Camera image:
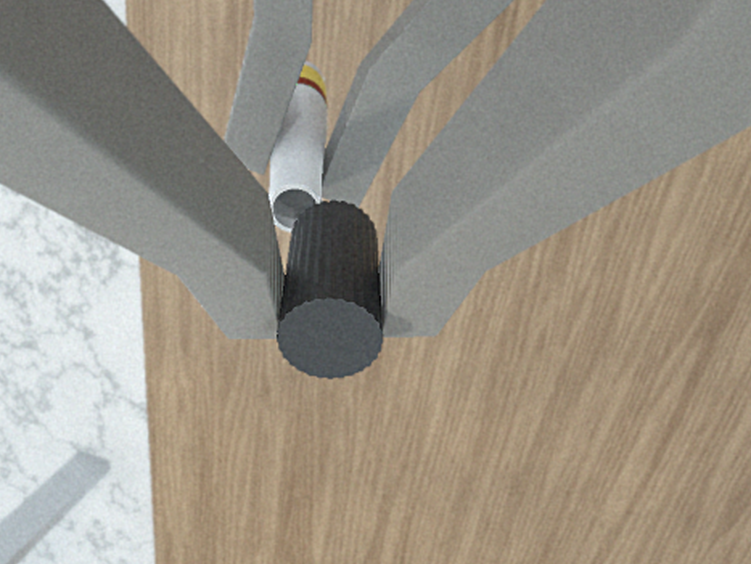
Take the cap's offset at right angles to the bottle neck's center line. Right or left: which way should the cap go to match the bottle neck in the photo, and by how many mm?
Left, 7.3 mm

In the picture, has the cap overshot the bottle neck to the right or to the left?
It has overshot to the right.

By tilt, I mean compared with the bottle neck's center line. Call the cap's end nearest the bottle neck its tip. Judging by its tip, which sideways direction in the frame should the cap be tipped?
Left

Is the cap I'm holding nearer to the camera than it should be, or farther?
It's farther than it should be.

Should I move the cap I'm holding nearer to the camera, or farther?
I should move it nearer.

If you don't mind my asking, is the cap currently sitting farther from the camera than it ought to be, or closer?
farther
